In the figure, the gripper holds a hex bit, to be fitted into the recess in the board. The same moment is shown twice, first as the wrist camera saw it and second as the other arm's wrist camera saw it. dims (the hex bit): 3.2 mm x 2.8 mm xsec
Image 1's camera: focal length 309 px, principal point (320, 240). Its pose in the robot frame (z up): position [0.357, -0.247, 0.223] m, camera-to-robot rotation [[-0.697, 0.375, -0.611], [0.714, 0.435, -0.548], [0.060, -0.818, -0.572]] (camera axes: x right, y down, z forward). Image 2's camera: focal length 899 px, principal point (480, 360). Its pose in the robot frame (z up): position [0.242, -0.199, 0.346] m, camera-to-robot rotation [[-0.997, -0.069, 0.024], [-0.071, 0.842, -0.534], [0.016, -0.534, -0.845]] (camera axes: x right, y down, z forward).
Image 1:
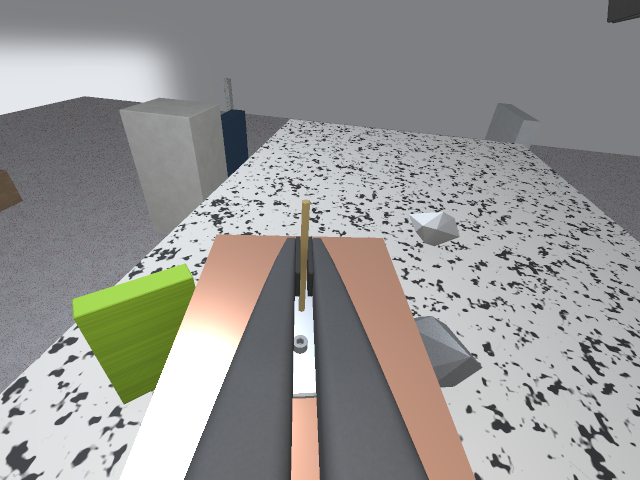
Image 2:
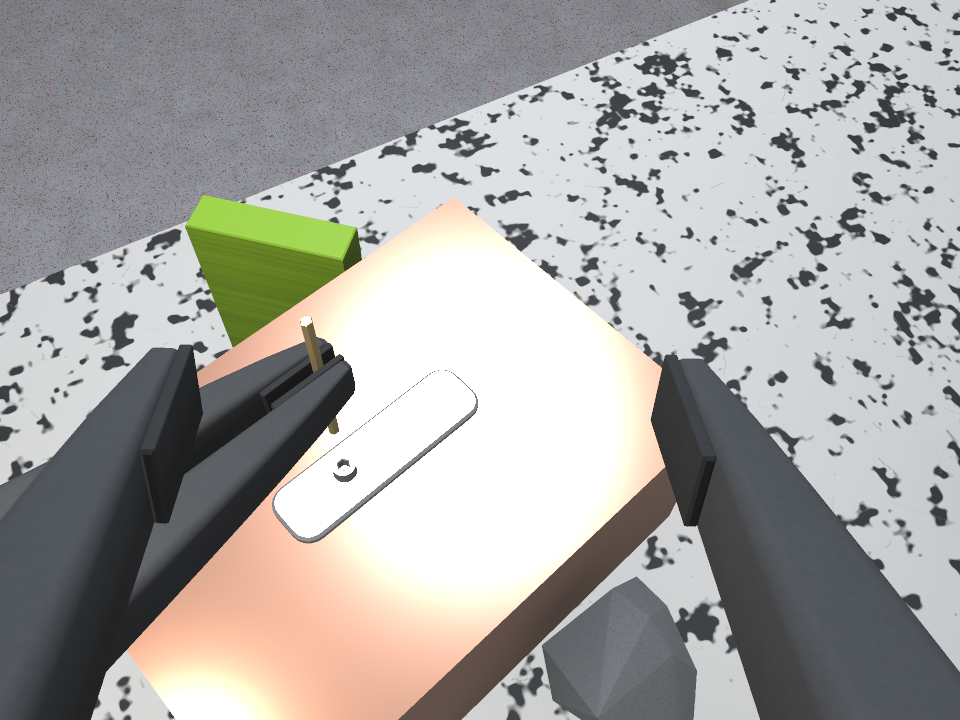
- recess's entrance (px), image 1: (300, 341)
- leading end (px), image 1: (301, 309)
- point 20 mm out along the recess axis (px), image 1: (301, 313)
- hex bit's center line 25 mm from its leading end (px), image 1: (303, 267)
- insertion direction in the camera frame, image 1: [-0.06, 0.82, 0.57]
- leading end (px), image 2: (334, 430)
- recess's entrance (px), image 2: (343, 464)
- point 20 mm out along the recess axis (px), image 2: (335, 434)
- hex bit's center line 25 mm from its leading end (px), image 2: (322, 385)
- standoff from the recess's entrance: 22.8 mm
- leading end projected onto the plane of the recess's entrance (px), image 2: (343, 464)
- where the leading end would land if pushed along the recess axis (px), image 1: (300, 341)
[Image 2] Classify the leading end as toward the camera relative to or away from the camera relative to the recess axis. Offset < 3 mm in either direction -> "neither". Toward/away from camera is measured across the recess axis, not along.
neither
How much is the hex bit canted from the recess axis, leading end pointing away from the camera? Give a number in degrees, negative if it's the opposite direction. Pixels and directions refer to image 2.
0
